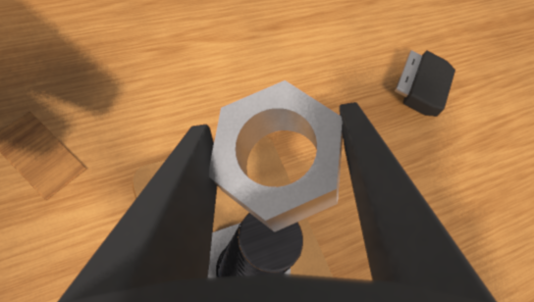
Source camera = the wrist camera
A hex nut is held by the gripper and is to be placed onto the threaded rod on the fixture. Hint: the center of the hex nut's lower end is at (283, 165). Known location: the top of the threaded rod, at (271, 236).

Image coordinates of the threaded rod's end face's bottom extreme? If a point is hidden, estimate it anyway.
(271, 269)

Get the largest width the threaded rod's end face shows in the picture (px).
65 px

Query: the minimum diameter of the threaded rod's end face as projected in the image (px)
60 px

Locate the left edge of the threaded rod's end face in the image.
(240, 234)

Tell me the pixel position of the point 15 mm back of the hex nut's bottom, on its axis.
(276, 148)

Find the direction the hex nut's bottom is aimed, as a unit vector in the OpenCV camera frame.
[0.12, 0.43, 0.90]

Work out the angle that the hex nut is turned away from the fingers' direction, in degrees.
49.2 degrees

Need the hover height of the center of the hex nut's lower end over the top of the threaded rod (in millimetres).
13.7 mm

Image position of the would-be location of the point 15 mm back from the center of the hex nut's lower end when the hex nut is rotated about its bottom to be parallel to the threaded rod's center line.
(298, 141)

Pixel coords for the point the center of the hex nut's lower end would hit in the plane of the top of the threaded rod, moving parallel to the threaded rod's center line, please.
(271, 183)

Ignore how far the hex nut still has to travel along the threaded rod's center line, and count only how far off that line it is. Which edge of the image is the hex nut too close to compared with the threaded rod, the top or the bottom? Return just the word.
top

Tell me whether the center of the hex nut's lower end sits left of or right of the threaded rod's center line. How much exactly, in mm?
left, 0.1 mm

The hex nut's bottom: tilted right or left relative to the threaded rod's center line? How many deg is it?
right, 21.1 degrees

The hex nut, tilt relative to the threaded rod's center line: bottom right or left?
right

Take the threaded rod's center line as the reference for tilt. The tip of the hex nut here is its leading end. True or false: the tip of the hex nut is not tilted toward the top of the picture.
False

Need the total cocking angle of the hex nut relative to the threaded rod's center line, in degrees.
22.9 degrees
